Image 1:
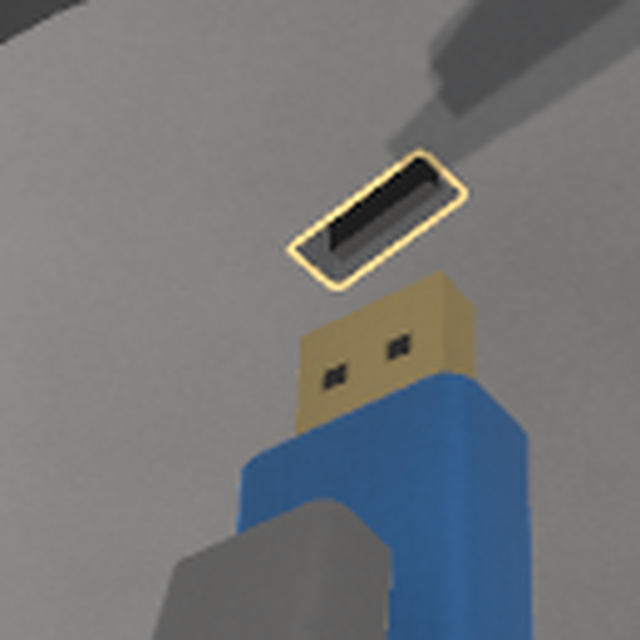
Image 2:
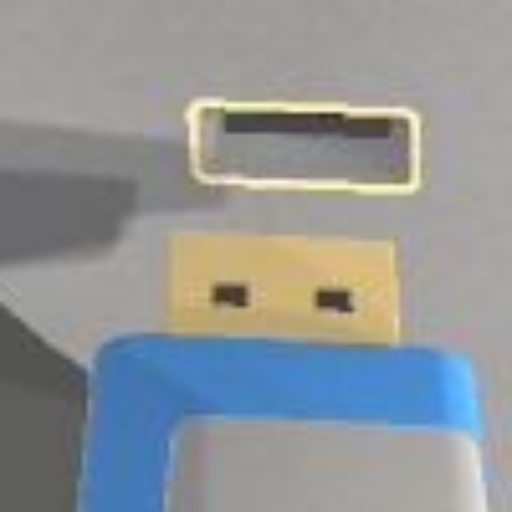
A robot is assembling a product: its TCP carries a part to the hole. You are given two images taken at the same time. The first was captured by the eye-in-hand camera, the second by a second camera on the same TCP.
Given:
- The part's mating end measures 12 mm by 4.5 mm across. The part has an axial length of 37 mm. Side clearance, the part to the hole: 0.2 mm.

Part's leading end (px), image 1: [387, 320]
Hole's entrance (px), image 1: [377, 221]
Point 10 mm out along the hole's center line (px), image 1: [385, 309]
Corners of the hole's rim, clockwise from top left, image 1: [292, 248], [420, 154], [463, 194], [336, 286]
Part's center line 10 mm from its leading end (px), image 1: [384, 428]
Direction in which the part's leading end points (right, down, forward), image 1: [0.01, -0.79, 0.61]
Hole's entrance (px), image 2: [304, 146]
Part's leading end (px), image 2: [278, 266]
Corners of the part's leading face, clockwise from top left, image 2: [168, 227], [393, 238], [385, 305], [165, 294]
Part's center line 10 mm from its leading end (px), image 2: [279, 385]
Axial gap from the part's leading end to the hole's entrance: 11 mm
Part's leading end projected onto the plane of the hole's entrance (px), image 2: [303, 146]
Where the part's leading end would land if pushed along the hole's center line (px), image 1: [377, 221]
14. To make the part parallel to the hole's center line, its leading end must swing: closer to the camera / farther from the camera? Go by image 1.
Farther
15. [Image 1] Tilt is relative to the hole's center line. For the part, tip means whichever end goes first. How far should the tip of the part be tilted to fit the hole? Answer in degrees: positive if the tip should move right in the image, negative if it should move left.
-5.2°
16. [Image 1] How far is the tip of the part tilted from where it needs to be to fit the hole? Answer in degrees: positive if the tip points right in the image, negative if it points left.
+5.2°
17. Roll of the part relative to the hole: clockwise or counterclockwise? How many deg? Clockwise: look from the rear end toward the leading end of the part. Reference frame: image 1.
5.8° clockwise
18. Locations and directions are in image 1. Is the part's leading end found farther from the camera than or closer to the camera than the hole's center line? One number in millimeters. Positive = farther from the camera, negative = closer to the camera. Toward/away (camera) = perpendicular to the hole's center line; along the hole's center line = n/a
0
